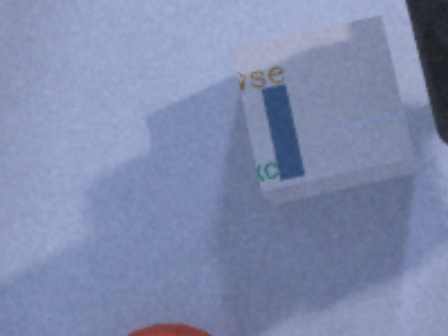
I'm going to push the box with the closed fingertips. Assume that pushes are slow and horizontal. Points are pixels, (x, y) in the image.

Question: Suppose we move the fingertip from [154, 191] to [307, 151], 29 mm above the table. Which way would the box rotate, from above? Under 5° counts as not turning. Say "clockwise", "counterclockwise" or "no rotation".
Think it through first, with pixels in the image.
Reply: In the image, it goes mostly right.
The center of mass is at [325, 111]. Projected to the push's height, it's at [323, 105].
The push's line passes below the center of mass.
Pushing right, below the center of mass, turns it counterclockwise.
Answer: counterclockwise
